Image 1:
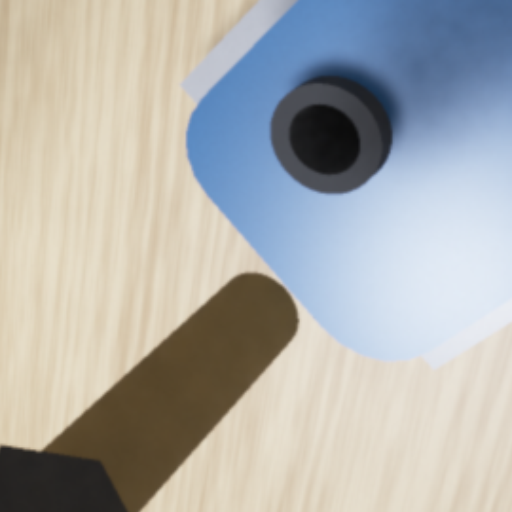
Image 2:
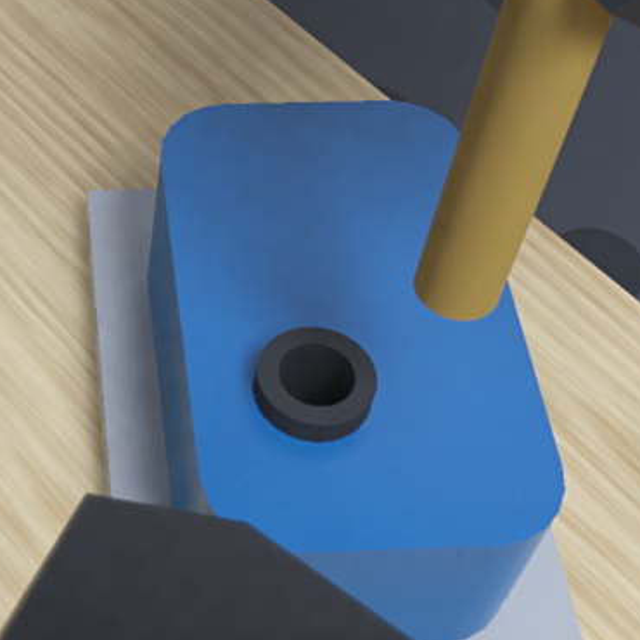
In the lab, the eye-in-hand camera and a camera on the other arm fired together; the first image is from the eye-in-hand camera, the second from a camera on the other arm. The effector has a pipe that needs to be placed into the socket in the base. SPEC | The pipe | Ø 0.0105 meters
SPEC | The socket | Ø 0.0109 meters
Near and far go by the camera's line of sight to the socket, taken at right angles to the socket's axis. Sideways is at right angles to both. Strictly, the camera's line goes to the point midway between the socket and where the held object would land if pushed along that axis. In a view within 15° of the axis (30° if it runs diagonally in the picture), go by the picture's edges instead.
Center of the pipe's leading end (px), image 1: (259, 310)
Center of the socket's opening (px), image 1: (324, 139)
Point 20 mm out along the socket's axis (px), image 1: (266, 185)
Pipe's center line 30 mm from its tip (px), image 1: (141, 429)
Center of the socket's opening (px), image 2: (317, 374)
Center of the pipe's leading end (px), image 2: (456, 287)
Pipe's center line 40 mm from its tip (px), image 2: (548, 33)
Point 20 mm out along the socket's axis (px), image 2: (342, 287)
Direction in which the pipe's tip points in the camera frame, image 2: [-0.01, 0.61, 0.79]
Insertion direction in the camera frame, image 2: [-0.01, 0.59, 0.81]
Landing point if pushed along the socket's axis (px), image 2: (405, 416)
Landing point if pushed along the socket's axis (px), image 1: (343, 226)
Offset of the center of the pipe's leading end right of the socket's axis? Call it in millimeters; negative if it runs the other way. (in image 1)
4.1
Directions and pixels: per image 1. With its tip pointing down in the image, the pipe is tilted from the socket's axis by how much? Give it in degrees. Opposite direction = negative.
1
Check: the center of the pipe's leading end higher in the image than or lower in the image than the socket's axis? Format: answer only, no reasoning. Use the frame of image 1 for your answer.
Lower
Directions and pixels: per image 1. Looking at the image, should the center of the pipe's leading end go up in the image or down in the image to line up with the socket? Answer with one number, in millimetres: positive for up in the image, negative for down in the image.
12.9
